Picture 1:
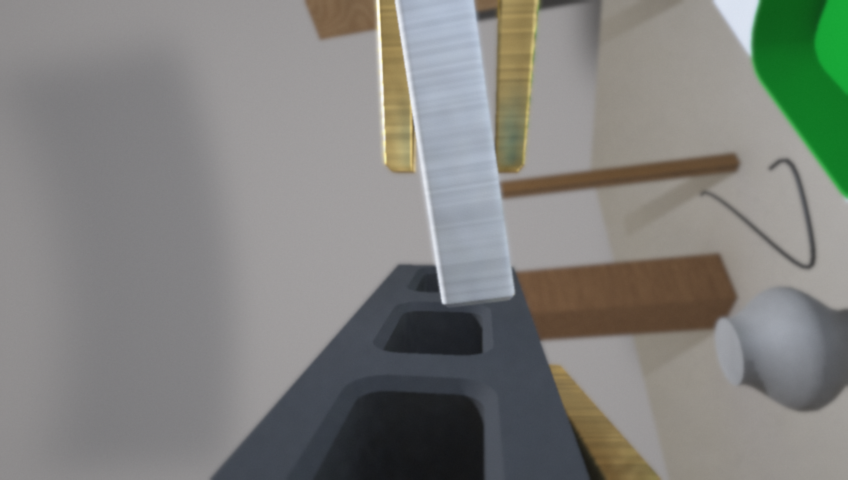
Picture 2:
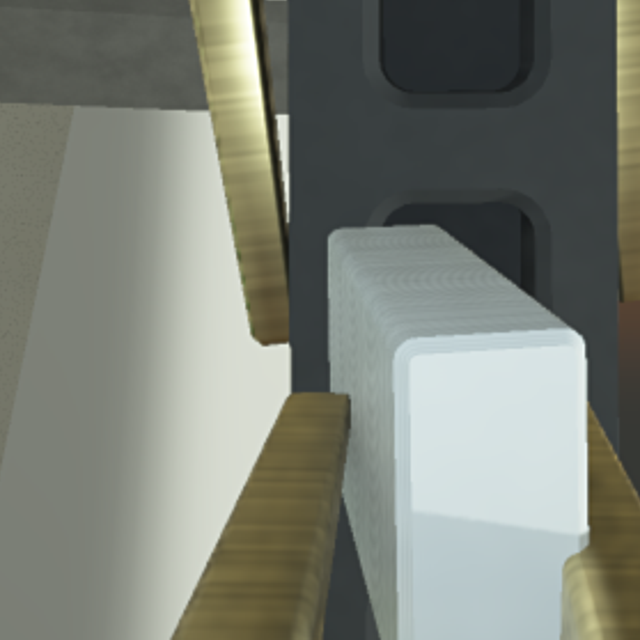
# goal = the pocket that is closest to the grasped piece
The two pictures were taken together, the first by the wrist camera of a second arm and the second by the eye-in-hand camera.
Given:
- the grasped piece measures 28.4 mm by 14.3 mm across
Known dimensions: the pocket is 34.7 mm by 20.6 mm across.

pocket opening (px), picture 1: (437, 323)
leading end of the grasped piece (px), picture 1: (478, 288)
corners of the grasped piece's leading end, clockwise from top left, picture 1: (453, 280), (502, 273), (510, 299), (447, 307)
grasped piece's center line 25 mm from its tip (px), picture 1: (461, 176)
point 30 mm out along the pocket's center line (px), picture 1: (438, 192)
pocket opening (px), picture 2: (458, 336)
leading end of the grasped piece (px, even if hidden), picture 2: (387, 340)
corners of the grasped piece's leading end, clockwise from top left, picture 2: (334, 235), (434, 231), (438, 443), (338, 451)
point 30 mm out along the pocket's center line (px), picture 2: (468, 401)
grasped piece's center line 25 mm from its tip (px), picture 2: (419, 397)
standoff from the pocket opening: 9 mm
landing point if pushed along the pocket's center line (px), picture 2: (389, 325)
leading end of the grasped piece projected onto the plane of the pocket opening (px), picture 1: (477, 327)
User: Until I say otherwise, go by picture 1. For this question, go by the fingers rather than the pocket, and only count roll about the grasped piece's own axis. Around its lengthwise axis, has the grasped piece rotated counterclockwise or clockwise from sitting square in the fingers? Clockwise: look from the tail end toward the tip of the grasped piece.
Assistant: counterclockwise
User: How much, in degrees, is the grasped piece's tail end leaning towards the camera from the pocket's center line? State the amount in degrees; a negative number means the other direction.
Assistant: -1
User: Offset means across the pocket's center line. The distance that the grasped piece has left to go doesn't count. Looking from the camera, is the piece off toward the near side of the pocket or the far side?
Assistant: Near side
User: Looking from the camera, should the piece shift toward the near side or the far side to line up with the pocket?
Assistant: Far side
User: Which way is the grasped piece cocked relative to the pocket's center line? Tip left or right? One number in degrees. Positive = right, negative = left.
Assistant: +9
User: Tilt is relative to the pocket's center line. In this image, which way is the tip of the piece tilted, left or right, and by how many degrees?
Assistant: Right, 9 degrees
